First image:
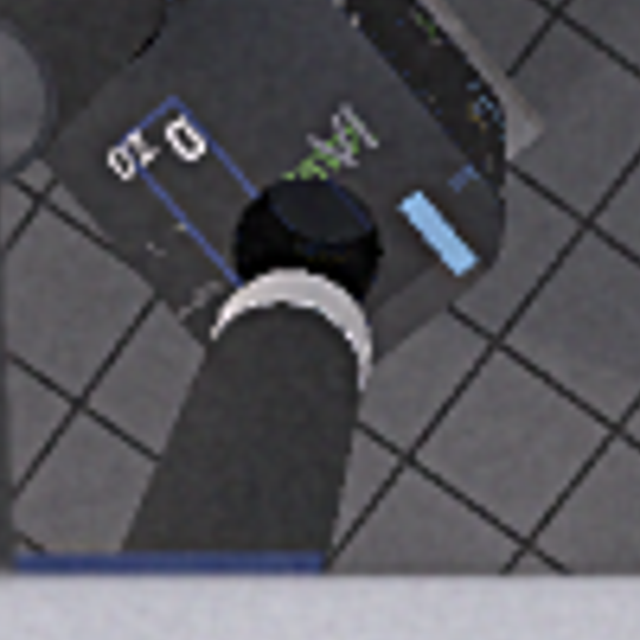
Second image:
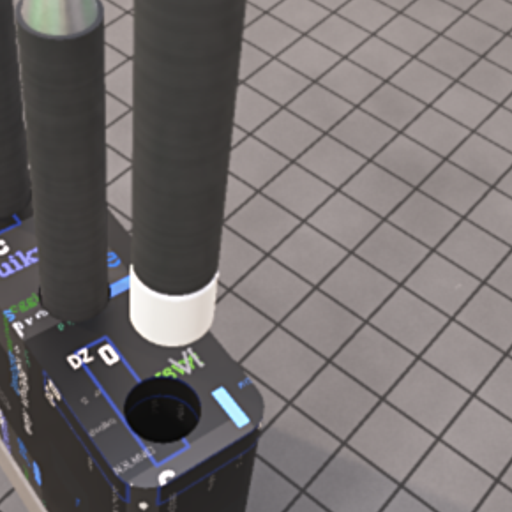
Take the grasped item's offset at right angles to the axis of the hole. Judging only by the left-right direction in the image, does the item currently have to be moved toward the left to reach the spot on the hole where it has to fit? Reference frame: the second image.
Yes

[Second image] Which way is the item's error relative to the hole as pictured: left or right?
Right

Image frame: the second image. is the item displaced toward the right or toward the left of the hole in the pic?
toward the right

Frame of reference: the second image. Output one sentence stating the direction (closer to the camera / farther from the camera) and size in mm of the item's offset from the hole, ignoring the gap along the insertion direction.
The item is 2 mm closer to the camera.
